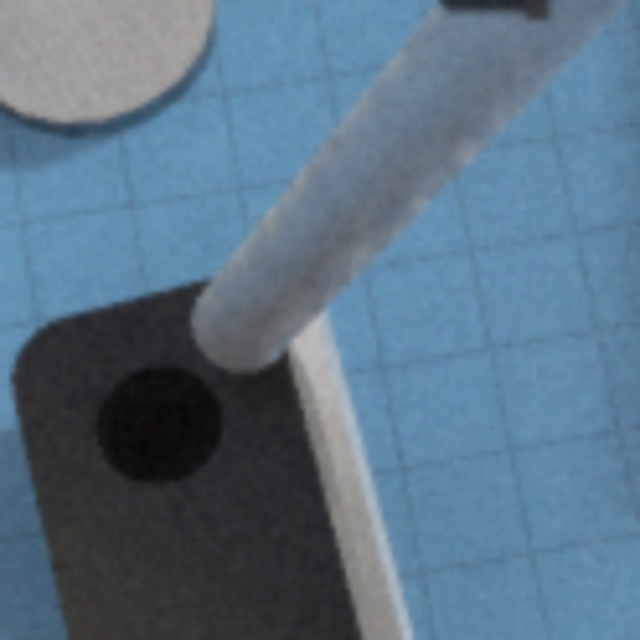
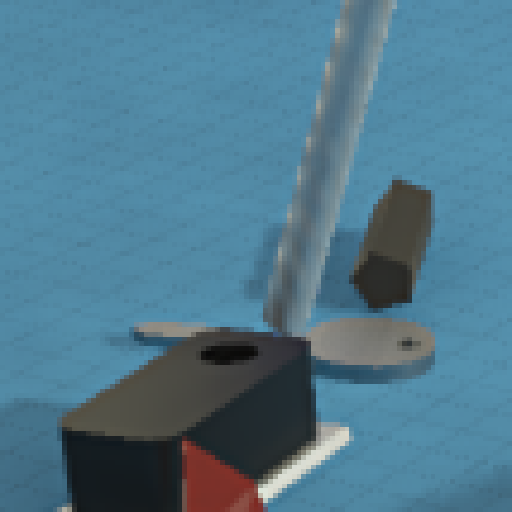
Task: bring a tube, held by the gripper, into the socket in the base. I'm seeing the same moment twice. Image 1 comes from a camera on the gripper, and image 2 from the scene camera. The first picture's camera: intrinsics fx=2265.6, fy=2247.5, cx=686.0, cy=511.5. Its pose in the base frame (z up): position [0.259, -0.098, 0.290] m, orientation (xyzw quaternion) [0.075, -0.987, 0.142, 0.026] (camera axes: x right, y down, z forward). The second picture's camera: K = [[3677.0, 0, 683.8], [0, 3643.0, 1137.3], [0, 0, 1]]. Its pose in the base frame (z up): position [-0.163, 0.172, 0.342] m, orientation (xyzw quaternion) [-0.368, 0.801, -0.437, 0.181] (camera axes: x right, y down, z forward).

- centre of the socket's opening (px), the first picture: (159, 424)
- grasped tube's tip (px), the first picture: (239, 325)
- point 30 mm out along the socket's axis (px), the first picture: (55, 288)
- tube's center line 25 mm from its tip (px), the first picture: (337, 217)
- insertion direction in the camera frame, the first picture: [0.00, 0.26, 0.97]
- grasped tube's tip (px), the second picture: (284, 319)
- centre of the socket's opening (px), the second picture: (229, 353)
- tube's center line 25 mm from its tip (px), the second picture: (318, 192)
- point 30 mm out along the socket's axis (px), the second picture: (209, 168)
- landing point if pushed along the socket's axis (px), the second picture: (287, 350)
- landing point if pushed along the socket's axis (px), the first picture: (252, 348)
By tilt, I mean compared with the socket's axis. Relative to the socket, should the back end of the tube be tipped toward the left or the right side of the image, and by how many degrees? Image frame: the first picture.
Toward the left side, 26 degrees
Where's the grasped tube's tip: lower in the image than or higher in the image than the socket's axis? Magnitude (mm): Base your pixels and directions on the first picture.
higher, 6 mm
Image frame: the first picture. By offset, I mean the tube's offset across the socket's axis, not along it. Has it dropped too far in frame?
No
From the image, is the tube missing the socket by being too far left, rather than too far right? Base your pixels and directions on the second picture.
No
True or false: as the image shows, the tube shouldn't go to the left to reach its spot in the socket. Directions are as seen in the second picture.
False
